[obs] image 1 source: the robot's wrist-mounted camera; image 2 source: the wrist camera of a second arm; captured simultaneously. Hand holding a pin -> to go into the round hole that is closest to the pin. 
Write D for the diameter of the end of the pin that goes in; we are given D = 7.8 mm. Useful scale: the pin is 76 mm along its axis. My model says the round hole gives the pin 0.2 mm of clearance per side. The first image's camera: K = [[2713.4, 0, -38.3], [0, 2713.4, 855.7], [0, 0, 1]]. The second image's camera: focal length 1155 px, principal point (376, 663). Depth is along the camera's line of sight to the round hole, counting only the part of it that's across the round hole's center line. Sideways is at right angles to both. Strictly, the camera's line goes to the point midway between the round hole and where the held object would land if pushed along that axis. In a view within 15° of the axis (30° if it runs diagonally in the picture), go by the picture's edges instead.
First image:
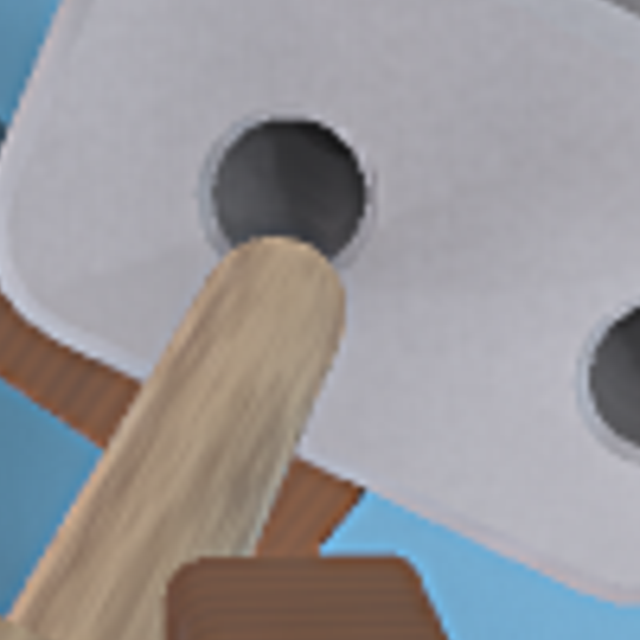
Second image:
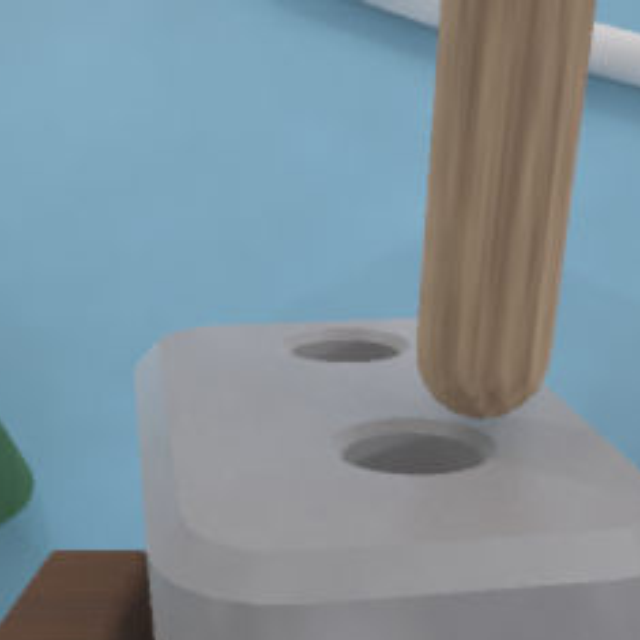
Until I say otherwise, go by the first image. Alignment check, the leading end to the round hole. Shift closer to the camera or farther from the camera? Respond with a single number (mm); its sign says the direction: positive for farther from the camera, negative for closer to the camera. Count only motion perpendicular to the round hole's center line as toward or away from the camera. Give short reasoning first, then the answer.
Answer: The first image: leading end at (283, 291), round hole at (287, 198)
The second image: leading end at (476, 414), round hole at (413, 444)
Let g be the gap along the axis, d the offset away from the first image's camera, and s the offset to the right in the first image
s ≈ 2.3 mm
In the first image it looks 4.1 mm out along the axis: 0.26 g + 0.96 d - 0.03 s = 4.1
In the second image it looks 1.8 mm out along the axis: 0.94 g + 0.05 d + 0.33 s = 1.8
Solving: g = 0.9 mm, d = 4.1 mm
Answer: -4.1
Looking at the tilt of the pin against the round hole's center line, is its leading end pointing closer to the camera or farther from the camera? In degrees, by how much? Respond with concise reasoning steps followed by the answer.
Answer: Leading end at (283, 291)
30 mm back along its center line: (178, 499)
If it were straight, that would be at (185, 471)
The difference has a component of 27.6 px farther from the camera
At about 21.56 px/mm, that's 27.6 / 21.56 = 1.3 mm
Its tail end leans asin(1.3 / 30) = 2° that way, so its leading end points closer to the camera
Answer: Closer, 2°
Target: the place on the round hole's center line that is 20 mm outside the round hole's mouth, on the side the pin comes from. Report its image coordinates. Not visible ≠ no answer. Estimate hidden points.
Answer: (225, 299)
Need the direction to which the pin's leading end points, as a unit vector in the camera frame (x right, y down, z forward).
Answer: [0.25, -0.48, 0.84]
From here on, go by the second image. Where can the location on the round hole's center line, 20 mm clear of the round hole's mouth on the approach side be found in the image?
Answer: (425, 49)
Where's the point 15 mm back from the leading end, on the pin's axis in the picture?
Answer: (504, 136)
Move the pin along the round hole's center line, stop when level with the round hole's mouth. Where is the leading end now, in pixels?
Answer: (476, 429)
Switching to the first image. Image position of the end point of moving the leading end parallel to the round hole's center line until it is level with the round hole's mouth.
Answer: (286, 286)
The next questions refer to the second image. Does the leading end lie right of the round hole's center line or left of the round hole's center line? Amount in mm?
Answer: Right, 3.6 mm
